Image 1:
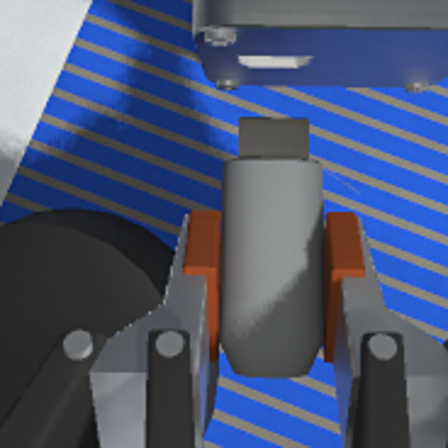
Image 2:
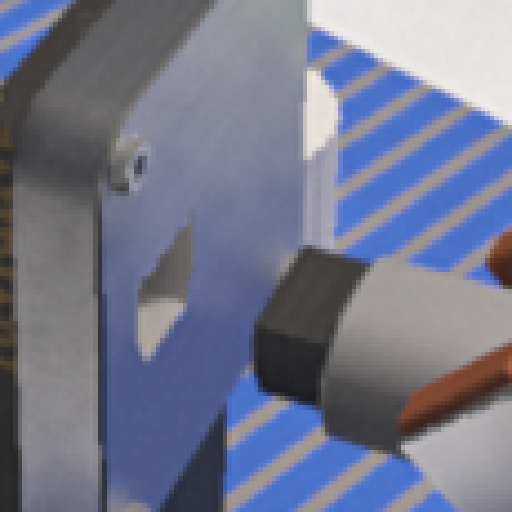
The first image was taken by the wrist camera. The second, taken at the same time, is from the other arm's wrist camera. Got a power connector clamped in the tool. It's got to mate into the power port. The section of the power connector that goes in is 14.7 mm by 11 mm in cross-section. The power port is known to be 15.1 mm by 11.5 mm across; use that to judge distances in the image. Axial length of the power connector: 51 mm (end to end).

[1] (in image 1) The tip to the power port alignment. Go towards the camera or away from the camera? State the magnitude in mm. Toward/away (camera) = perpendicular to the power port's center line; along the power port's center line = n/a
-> 0 mm
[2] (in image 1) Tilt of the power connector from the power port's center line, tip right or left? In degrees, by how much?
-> 0 degrees
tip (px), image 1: (273, 120)
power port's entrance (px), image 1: (273, 61)
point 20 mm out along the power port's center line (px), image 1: (272, 153)
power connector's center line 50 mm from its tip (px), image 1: (271, 369)
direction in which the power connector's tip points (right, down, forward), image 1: [0.01, -0.97, 0.24]
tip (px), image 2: (277, 323)
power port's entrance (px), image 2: (166, 291)
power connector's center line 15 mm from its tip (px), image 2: (409, 361)
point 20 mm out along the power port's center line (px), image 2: (338, 340)
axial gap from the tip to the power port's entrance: 13 mm
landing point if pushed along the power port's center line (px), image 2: (166, 291)
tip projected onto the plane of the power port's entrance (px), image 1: (273, 62)
